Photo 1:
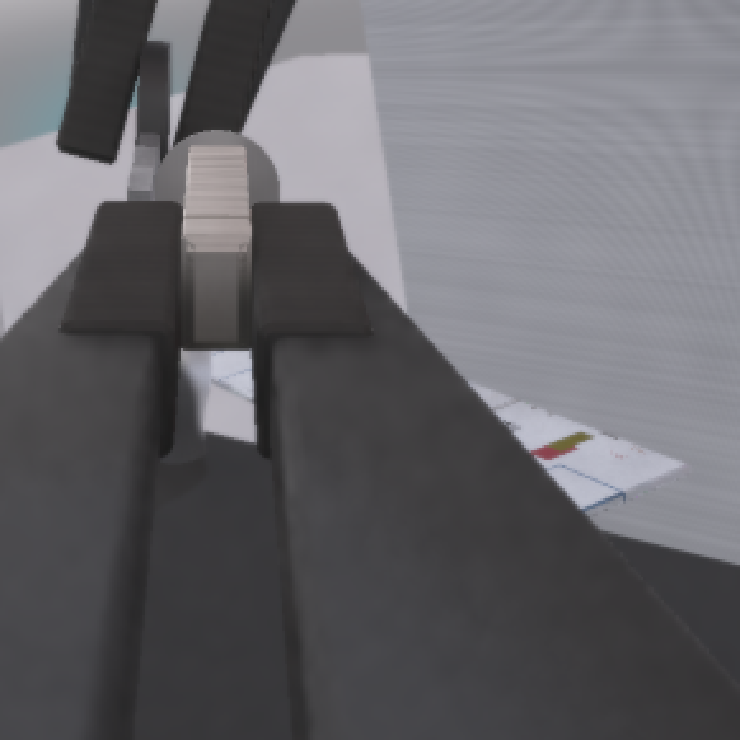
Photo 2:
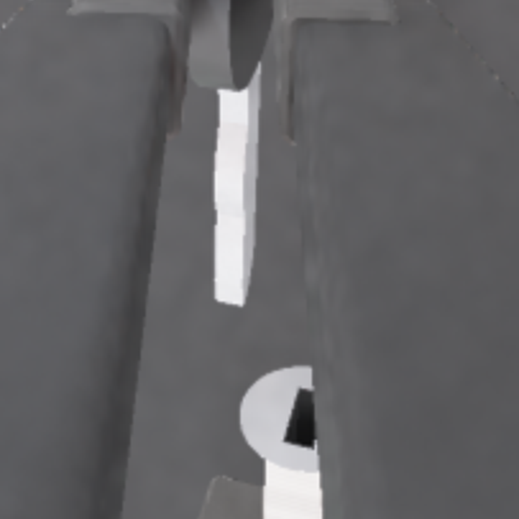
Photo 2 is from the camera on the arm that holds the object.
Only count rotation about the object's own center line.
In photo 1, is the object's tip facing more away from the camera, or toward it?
Toward

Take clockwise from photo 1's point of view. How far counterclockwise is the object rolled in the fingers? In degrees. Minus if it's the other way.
12

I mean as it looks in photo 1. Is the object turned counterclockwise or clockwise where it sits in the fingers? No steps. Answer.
Counterclockwise

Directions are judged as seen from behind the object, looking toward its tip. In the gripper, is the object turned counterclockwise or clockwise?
Clockwise

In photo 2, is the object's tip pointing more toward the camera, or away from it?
Away
